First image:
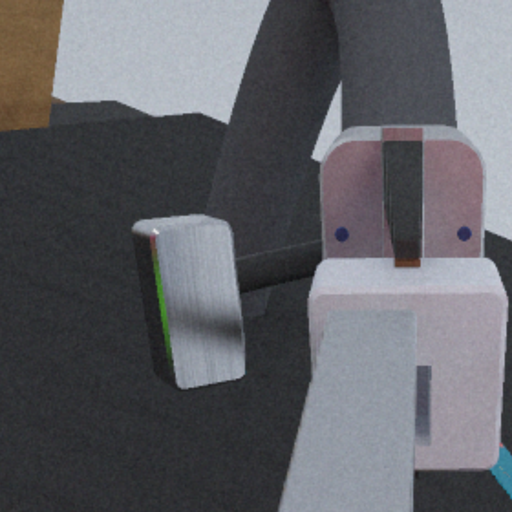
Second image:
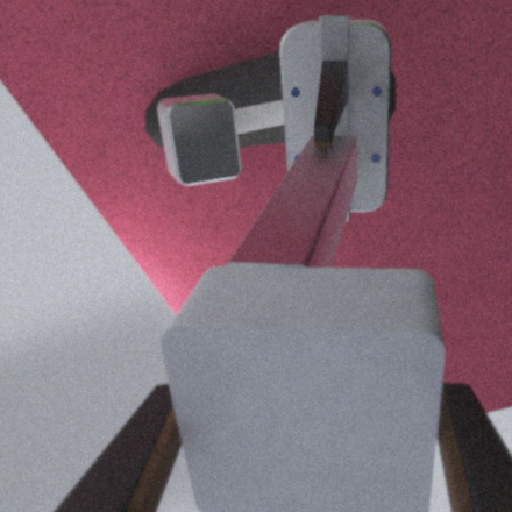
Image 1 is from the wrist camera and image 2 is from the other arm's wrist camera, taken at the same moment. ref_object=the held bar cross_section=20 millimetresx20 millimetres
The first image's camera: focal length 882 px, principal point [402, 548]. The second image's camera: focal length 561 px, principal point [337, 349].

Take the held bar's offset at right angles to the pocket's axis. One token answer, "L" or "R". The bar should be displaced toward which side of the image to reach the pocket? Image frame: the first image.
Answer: R
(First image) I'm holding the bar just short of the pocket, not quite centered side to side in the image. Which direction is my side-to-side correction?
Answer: Rightward.
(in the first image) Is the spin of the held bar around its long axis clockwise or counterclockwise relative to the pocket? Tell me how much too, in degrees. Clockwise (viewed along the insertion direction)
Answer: 0°
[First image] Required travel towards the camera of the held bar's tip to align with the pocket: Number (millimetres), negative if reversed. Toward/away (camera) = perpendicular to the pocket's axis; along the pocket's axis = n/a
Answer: -19
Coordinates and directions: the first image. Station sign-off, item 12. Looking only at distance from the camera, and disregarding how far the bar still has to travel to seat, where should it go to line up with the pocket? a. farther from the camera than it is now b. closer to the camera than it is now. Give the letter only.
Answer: a
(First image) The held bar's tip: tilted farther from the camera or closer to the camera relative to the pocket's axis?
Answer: closer
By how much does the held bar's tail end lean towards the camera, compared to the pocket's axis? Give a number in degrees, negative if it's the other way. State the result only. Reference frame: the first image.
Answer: -3
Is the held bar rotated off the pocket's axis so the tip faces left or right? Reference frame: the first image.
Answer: right
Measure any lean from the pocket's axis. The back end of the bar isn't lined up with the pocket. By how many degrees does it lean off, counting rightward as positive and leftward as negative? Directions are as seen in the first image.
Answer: -2°
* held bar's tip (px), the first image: [372, 352]
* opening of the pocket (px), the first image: [387, 407]
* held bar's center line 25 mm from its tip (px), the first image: [366, 400]
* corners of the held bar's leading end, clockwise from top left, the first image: [327, 309], [416, 309], [416, 392], [331, 392]
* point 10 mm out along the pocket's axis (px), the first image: [387, 423]
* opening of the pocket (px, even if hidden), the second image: [344, 342]
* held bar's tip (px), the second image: [269, 300]
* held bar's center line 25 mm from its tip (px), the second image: [289, 257]
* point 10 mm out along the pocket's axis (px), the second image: [347, 320]
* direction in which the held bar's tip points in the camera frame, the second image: [-0.13, 0.56, -0.82]
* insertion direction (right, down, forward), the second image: [-0.08, 0.53, -0.84]
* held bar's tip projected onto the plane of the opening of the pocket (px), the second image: [258, 328]
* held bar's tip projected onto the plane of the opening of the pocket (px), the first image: [373, 332]
